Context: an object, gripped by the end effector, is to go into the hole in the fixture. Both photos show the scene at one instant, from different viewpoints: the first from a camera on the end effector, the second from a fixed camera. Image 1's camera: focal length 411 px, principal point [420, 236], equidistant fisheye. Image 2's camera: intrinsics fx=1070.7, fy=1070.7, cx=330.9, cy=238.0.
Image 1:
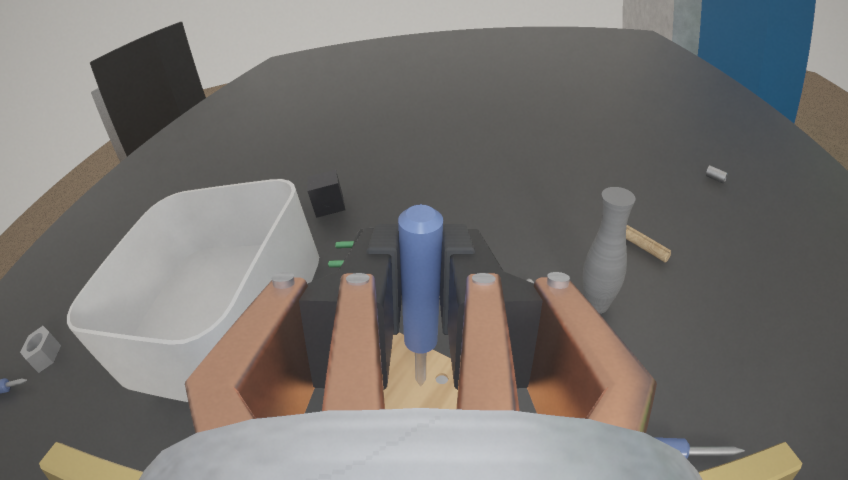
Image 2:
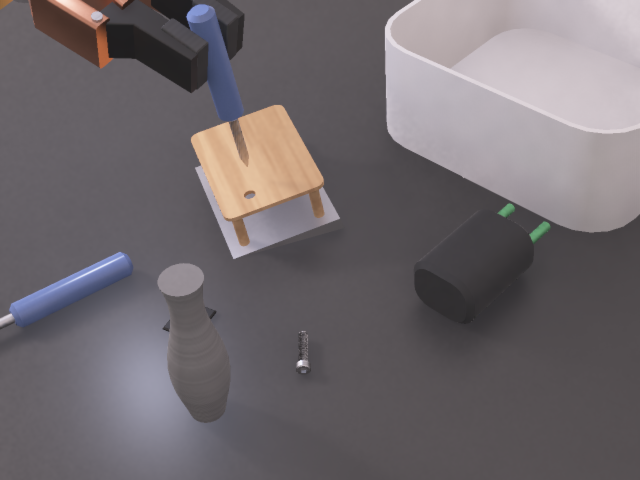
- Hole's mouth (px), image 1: [441, 378]
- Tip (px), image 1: [420, 386]
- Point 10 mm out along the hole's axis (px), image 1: [442, 367]
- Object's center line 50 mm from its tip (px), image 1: [420, 307]
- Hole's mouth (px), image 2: [249, 194]
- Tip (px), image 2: [247, 166]
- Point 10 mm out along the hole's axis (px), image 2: [244, 178]
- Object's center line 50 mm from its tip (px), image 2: [221, 81]
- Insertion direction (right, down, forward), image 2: [0.17, 0.69, 0.70]
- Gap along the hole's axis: 6.9 mm
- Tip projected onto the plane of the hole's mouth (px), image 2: [250, 177]
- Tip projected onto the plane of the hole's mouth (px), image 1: [421, 393]

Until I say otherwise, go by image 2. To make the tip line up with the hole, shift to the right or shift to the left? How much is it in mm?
Left, 2.7 mm

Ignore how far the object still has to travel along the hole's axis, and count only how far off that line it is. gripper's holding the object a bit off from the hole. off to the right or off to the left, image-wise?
to the right

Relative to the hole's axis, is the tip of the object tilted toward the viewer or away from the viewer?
Away

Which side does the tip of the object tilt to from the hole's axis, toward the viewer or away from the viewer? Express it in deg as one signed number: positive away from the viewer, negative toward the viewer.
+2

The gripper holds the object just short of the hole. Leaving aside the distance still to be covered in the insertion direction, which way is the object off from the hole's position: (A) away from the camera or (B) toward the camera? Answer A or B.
A

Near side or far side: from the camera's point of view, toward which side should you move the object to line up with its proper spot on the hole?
Near side

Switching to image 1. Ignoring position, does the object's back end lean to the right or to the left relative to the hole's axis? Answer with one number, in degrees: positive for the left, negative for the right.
-1

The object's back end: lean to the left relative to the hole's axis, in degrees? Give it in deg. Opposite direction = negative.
-1
